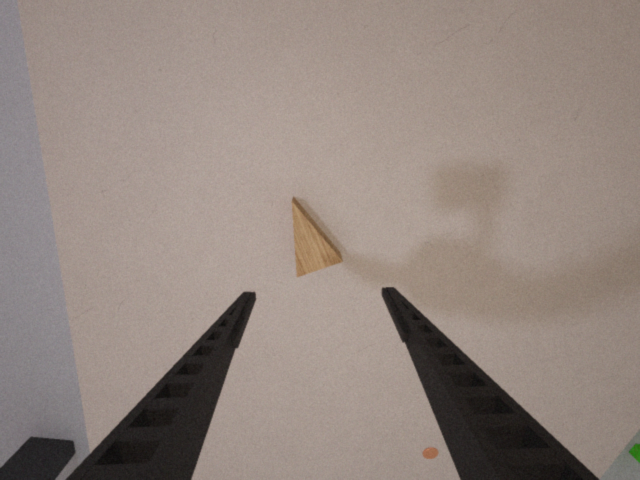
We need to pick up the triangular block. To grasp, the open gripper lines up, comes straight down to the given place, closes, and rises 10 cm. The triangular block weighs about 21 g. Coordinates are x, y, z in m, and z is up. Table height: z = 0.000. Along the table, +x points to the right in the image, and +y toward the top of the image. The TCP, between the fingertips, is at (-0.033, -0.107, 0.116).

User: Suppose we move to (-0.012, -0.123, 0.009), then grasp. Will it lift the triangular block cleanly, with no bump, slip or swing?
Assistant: No.

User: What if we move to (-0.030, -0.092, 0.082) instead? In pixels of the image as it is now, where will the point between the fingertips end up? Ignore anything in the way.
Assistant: (321, 245)

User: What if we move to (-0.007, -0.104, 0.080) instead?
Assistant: (357, 260)

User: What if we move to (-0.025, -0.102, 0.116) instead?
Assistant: (333, 284)

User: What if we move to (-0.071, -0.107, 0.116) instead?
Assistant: (249, 293)

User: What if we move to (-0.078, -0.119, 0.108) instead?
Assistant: (242, 304)

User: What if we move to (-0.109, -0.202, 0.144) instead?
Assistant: (184, 468)

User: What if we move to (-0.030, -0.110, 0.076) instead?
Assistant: (322, 267)

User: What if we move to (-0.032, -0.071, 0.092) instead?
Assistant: (319, 217)
